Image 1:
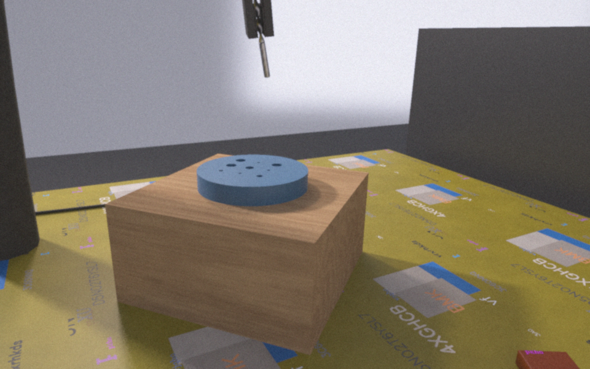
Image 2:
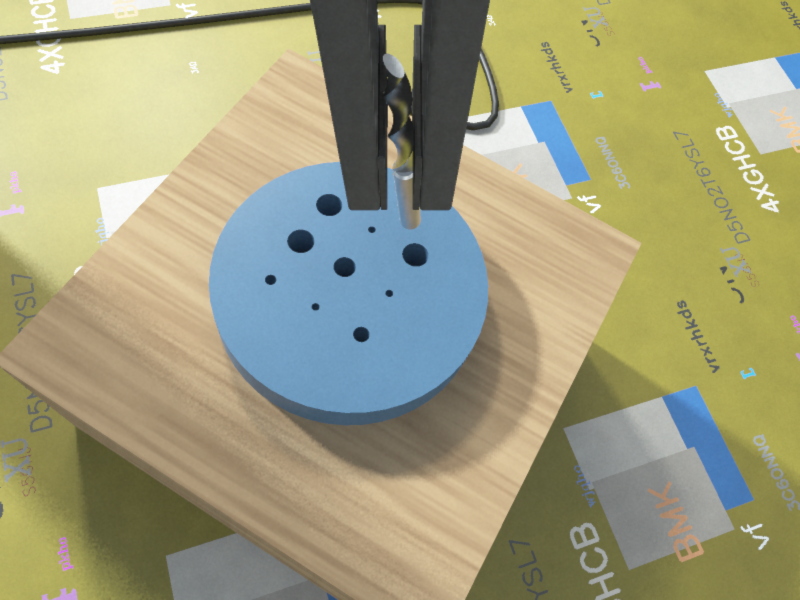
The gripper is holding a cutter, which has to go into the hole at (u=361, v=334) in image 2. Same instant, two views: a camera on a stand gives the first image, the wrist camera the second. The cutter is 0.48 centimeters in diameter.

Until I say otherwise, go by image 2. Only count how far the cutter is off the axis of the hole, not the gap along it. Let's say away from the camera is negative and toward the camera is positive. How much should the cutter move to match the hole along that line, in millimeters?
-2.5 mm
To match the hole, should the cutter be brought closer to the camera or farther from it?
Farther
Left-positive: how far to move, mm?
6.5 mm
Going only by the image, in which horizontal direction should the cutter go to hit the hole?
Leftward
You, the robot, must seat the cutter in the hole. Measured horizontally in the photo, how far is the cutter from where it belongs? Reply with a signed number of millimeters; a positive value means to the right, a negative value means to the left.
+6.5 mm
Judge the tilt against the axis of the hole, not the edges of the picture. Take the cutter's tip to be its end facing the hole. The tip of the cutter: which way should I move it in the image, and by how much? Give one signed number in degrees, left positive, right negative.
8°
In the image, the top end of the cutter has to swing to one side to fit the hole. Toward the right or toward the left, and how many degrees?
Toward the right, 8°
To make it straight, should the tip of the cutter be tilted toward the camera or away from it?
The tip should be tilted 10° toward the camera.
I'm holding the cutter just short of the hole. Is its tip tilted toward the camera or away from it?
Away from the camera.
